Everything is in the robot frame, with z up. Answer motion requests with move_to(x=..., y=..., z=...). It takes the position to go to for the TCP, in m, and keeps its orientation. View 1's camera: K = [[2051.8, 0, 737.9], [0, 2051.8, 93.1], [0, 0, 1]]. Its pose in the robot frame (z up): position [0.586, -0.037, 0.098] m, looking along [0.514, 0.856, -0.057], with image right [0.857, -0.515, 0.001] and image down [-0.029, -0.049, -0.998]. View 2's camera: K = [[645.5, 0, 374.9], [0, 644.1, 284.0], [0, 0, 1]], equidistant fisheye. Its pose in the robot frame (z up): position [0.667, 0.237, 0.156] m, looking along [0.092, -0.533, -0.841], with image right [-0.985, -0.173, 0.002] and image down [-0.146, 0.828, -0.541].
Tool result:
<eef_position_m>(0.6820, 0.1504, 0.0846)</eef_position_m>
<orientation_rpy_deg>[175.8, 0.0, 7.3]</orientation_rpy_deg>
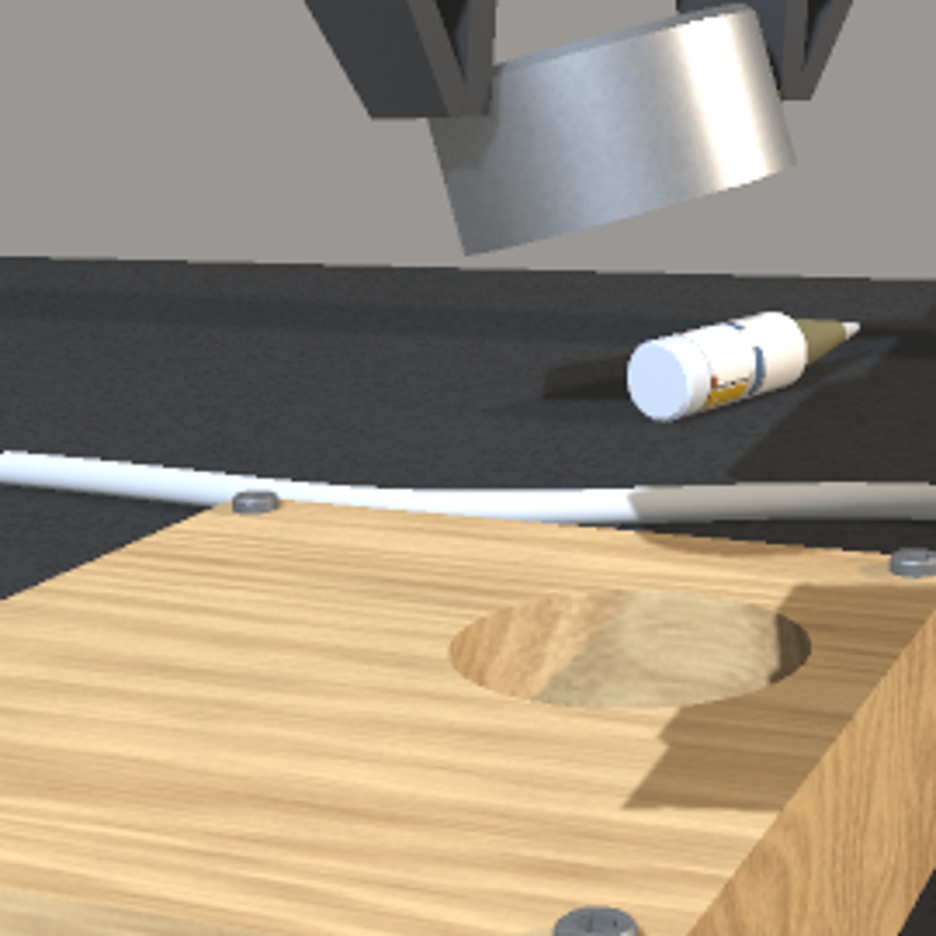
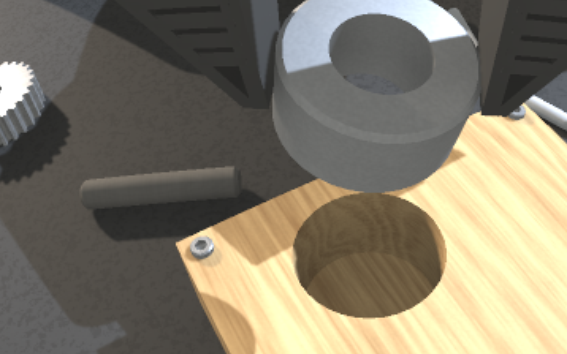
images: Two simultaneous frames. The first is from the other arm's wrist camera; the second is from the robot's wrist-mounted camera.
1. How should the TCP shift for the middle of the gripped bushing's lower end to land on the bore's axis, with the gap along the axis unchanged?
move_to(x=0.6817, y=0.1503, z=0.0846)
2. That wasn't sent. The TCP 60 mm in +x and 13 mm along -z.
move_to(x=0.7420, y=0.1504, z=0.0716)
